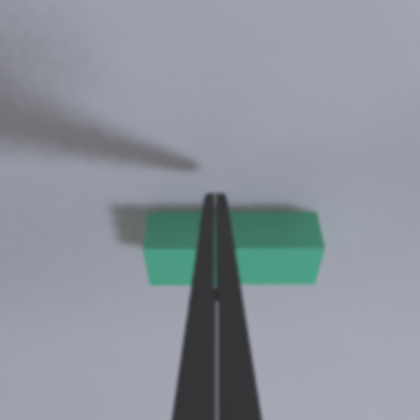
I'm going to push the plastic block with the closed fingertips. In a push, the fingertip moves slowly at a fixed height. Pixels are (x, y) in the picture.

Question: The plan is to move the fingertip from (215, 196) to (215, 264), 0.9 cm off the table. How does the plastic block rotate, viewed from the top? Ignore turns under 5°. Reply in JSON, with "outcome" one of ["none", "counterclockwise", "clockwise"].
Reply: {"outcome": "counterclockwise"}

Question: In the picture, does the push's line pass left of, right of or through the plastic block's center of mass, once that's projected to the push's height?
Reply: Left of it

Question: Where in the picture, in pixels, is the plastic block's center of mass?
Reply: (232, 248)

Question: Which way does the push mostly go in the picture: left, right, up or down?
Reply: down
